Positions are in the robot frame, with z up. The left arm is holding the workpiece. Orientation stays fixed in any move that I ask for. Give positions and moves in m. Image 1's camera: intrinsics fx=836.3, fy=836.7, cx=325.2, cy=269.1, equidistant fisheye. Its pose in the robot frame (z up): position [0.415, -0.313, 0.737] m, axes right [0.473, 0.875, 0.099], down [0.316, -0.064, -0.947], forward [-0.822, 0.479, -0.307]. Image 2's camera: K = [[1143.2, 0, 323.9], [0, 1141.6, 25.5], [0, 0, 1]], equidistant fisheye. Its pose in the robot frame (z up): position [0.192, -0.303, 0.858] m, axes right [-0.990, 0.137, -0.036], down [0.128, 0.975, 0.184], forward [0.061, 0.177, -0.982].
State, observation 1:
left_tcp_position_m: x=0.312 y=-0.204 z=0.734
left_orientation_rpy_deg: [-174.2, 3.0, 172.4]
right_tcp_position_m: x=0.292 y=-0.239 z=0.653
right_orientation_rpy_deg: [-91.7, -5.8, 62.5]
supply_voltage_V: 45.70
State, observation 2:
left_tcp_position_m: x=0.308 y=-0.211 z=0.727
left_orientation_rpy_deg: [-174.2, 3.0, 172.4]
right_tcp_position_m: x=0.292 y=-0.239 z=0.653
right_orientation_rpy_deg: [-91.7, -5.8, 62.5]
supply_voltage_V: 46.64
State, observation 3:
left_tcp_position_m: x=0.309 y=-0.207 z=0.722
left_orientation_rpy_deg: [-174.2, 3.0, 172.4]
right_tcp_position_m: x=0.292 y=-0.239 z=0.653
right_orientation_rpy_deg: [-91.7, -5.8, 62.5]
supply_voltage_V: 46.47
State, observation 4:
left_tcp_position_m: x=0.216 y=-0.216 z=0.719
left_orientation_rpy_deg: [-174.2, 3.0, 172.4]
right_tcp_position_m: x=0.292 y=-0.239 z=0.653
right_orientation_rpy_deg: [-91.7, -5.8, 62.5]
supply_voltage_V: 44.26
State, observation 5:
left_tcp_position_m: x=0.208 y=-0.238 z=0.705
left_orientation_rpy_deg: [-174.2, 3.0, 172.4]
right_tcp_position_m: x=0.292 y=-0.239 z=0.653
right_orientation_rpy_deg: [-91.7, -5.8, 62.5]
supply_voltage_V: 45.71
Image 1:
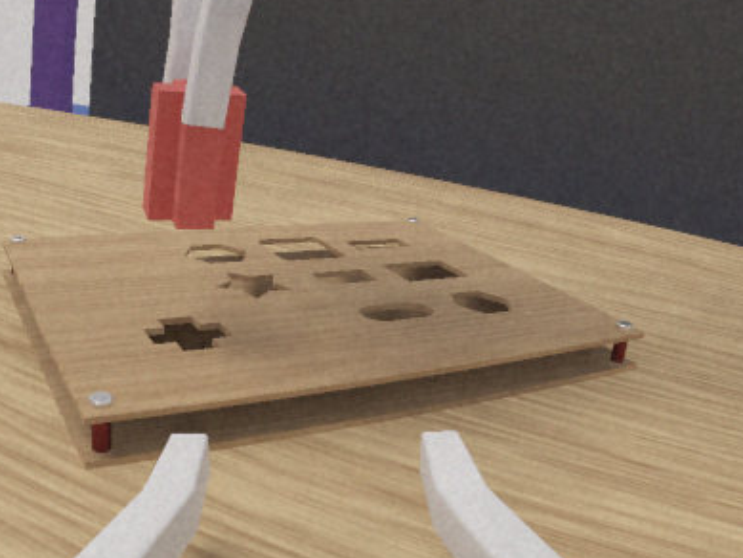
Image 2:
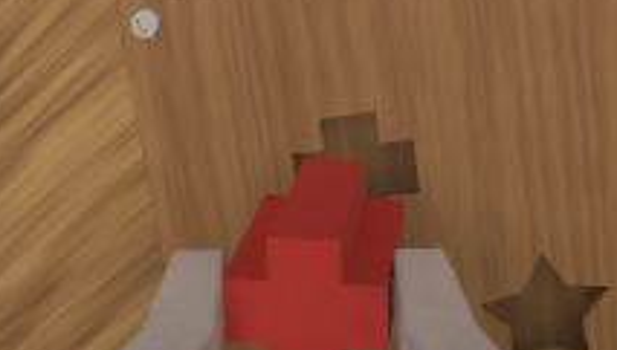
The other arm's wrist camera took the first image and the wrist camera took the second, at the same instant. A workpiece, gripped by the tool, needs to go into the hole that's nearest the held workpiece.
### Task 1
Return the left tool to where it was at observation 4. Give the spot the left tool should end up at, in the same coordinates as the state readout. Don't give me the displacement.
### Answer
x=0.216 y=-0.216 z=0.719
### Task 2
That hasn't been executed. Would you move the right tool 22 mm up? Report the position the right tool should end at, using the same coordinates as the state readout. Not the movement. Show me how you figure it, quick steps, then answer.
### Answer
Now at x=0.292 y=-0.239 z=0.653
Move by x=0.000 y=0.000 z=0.022
x: 0.292 + 0.000 = 0.292
y: -0.239 + 0.000 = -0.239
z: 0.653 + 0.022 = 0.675
So: x=0.292 y=-0.239 z=0.675
